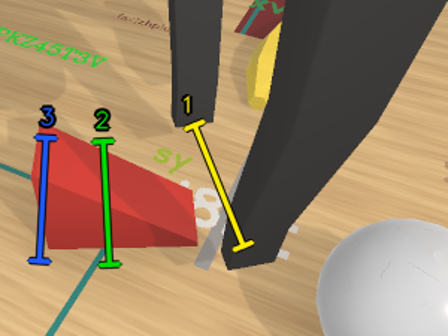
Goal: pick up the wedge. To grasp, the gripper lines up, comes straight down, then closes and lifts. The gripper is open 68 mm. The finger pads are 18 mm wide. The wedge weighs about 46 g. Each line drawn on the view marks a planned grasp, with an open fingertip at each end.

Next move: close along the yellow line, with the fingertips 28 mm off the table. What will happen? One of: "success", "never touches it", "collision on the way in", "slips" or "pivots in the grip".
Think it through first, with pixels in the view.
Open fingertips: [194, 125] and [243, 246]
Way in: clear.
Between the pads: nothing. They close 22 mm short of it.
Answer: never touches it
